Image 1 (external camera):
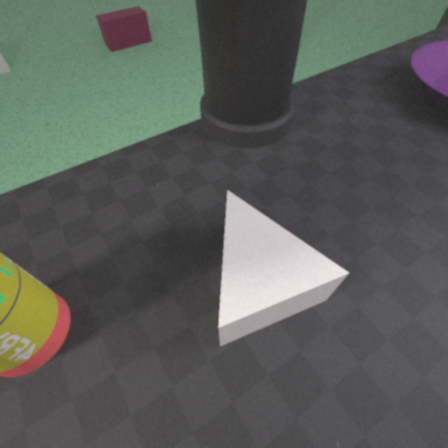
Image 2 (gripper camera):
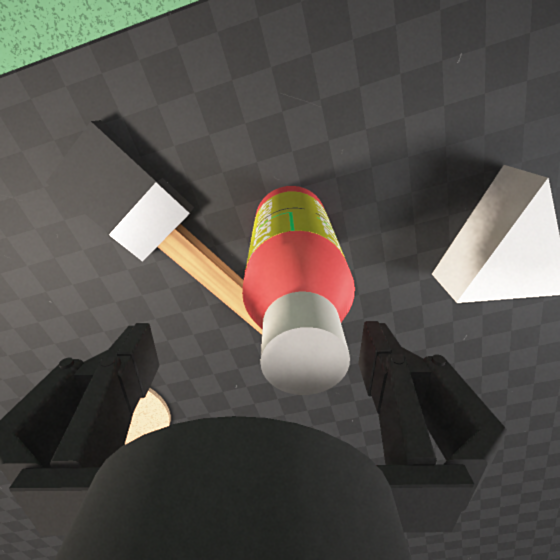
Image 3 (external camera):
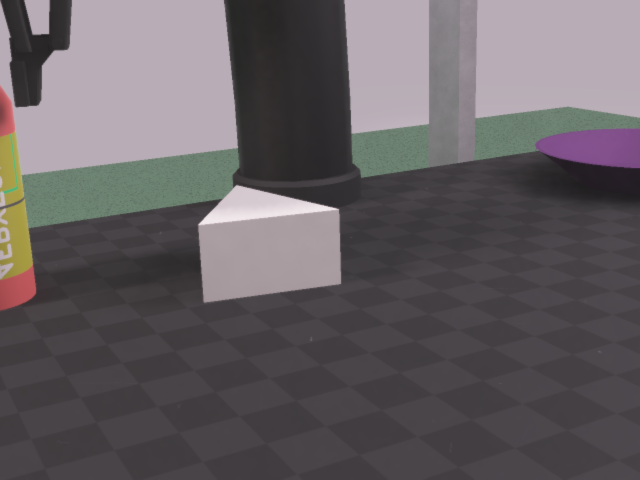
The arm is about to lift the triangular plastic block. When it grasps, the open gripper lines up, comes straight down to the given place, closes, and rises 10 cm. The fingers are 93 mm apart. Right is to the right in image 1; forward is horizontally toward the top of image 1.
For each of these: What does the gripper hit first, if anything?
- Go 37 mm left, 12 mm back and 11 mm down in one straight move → The bottle
